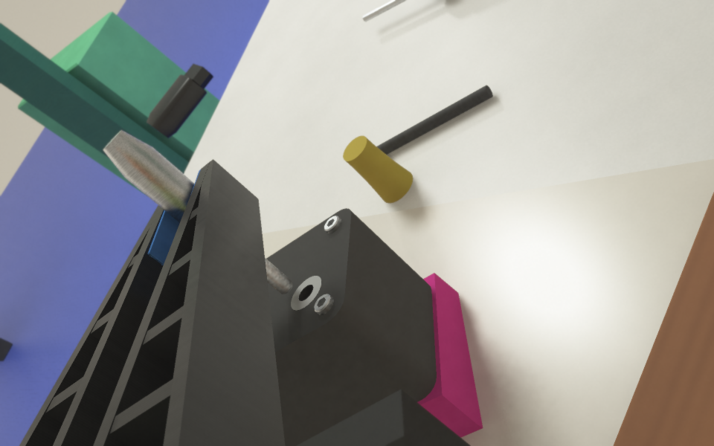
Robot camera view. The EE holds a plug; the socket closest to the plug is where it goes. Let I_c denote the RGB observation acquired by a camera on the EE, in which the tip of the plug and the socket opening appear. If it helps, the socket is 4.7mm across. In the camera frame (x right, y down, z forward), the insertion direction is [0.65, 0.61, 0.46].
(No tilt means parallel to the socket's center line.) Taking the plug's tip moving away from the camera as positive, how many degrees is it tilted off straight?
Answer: -6°

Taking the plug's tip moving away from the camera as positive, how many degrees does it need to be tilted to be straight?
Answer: 6°

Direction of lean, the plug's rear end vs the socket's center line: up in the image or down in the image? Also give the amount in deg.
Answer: up, 1°

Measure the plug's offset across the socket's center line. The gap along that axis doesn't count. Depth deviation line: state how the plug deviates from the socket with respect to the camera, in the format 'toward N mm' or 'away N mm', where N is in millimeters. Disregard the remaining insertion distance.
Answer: away 5 mm
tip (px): (288, 289)
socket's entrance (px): (306, 292)
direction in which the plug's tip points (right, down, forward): [0.68, 0.64, 0.37]
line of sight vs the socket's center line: 62°
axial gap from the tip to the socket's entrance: 2 mm
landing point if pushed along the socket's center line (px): (294, 293)
